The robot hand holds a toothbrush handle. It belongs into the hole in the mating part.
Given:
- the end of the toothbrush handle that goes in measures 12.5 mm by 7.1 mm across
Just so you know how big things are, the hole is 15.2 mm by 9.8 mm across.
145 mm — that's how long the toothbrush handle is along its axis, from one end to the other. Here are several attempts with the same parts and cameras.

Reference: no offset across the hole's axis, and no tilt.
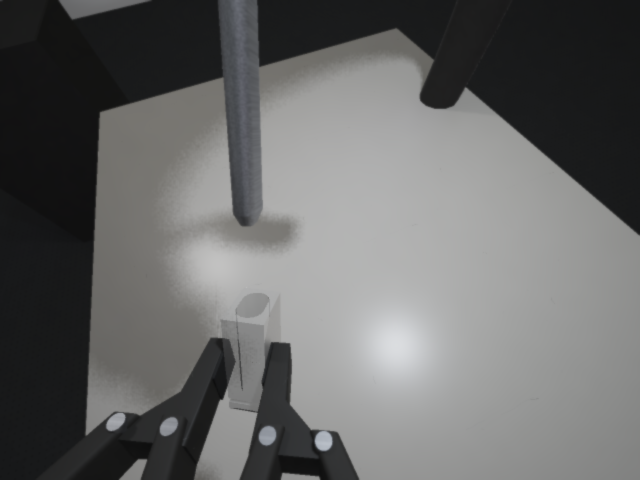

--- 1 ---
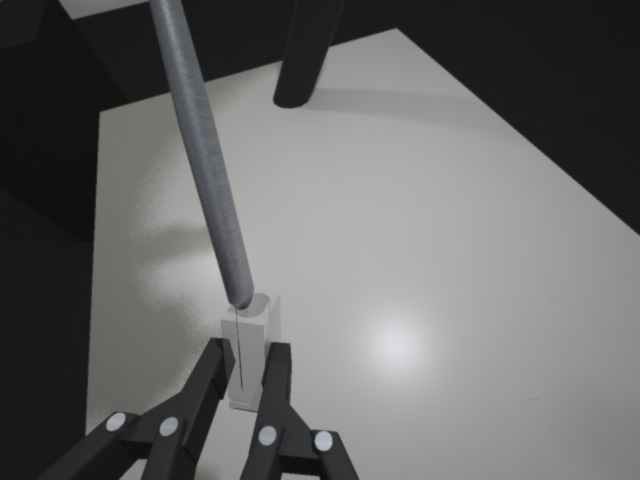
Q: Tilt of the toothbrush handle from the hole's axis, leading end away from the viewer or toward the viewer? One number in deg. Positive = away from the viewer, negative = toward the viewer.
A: -4
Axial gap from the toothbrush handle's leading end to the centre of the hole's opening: 1 mm

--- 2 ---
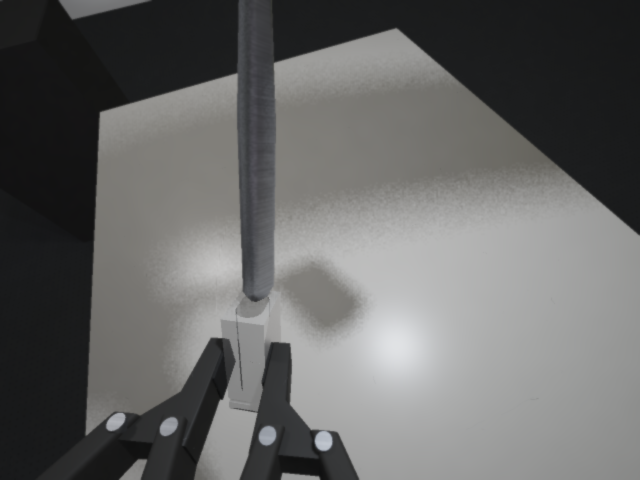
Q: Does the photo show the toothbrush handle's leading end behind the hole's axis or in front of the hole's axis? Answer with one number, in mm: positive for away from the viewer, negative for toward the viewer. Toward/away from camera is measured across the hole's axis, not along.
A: 3
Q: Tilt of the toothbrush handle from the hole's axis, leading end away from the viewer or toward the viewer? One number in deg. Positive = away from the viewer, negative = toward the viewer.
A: -1
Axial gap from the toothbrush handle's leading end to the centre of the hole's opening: 1 mm

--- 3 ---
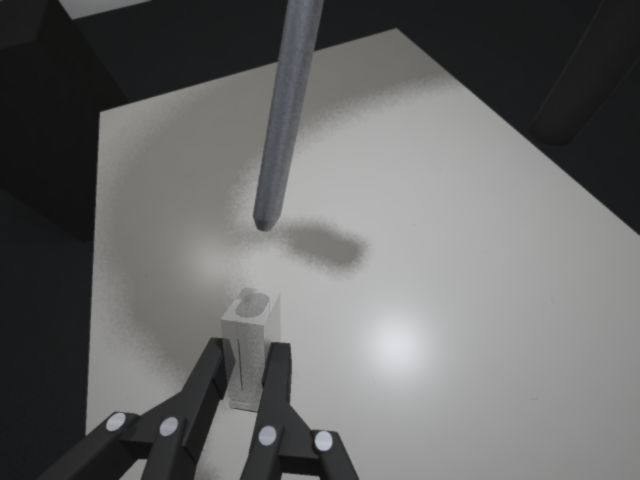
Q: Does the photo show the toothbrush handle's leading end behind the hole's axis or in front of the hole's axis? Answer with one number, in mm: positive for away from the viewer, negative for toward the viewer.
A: -3
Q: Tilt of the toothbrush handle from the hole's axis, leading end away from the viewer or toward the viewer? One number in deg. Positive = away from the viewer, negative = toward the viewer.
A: 0
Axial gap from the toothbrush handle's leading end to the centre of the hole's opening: 30 mm

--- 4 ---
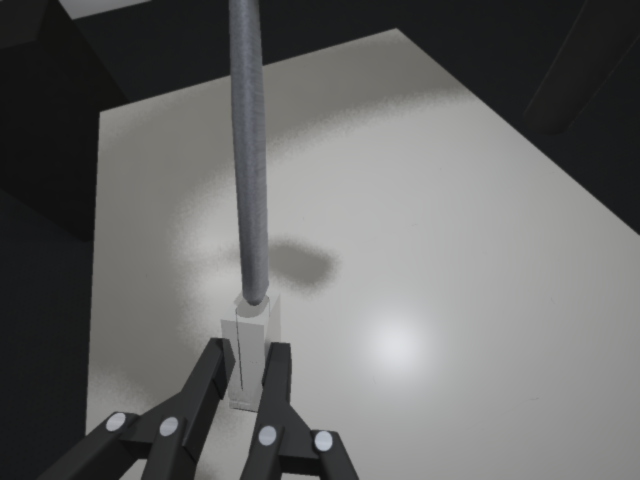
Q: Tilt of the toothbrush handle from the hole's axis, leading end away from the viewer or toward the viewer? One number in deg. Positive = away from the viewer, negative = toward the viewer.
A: 0
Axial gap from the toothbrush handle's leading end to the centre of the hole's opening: 2 mm

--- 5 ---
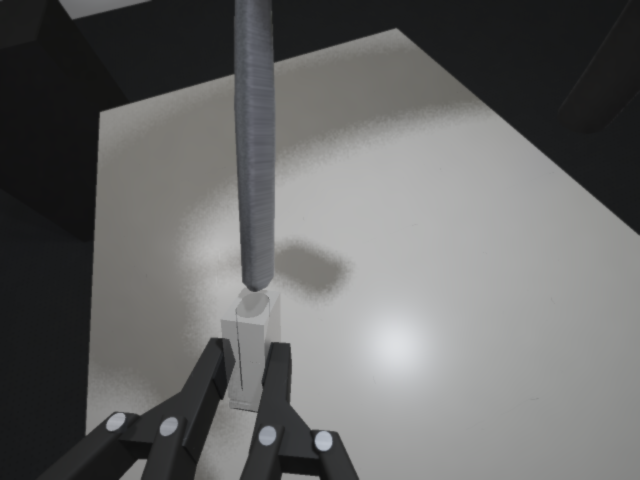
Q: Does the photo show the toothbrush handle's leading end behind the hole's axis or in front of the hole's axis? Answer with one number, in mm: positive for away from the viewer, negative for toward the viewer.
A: 6
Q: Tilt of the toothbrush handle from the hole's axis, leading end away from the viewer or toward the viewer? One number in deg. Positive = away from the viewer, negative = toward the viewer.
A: 2
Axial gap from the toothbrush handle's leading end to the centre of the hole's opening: 4 mm

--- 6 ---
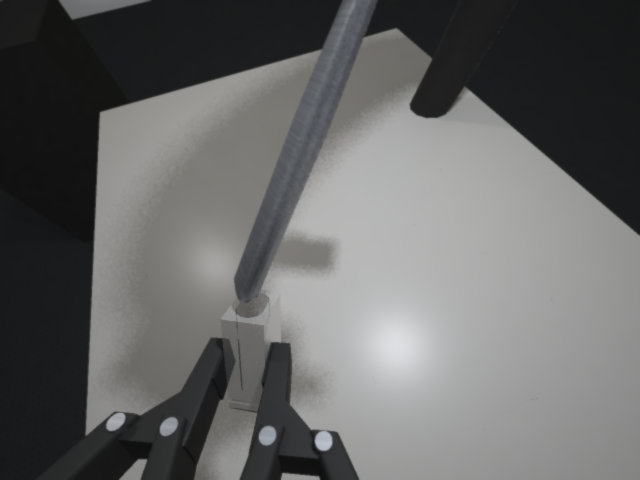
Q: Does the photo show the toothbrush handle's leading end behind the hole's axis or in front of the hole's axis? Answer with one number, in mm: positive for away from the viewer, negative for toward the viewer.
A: -1
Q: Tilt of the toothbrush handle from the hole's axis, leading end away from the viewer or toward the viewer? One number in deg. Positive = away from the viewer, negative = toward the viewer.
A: 8
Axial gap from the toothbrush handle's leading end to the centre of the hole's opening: 5 mm

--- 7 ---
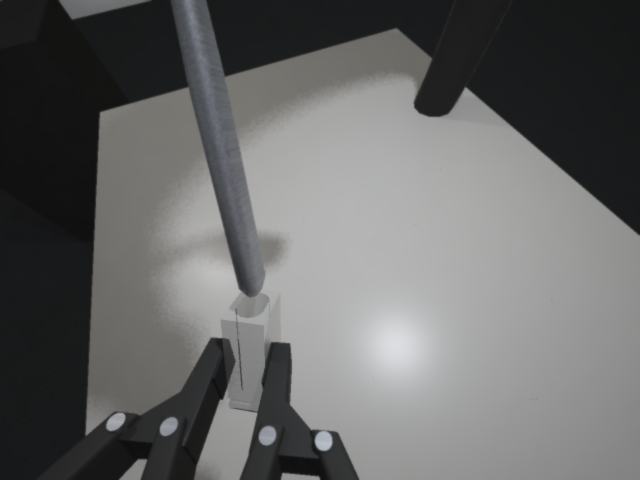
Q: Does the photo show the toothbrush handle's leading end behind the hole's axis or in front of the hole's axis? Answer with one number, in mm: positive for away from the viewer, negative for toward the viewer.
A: -3
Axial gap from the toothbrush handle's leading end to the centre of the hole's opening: 7 mm
